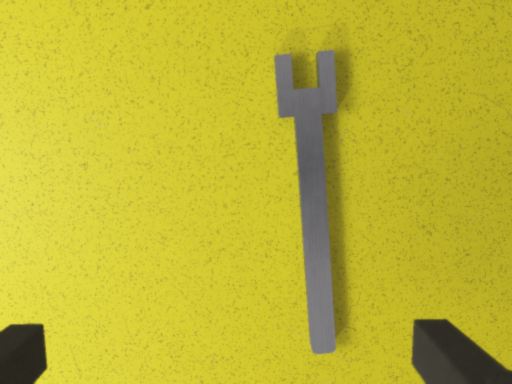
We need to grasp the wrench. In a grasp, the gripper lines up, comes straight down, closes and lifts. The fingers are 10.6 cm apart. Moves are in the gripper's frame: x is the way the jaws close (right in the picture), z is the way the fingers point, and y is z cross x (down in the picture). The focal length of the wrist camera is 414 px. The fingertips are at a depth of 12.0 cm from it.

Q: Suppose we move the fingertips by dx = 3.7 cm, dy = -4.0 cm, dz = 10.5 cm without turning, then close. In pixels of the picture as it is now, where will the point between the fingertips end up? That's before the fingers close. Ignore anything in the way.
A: (309, 171)

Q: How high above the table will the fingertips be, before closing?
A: 0.4 cm

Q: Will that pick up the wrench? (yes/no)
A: yes

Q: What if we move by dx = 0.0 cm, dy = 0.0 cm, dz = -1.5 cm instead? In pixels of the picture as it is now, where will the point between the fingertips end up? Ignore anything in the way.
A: (226, 373)

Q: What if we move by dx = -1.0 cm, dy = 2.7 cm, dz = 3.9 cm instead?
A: (211, 358)
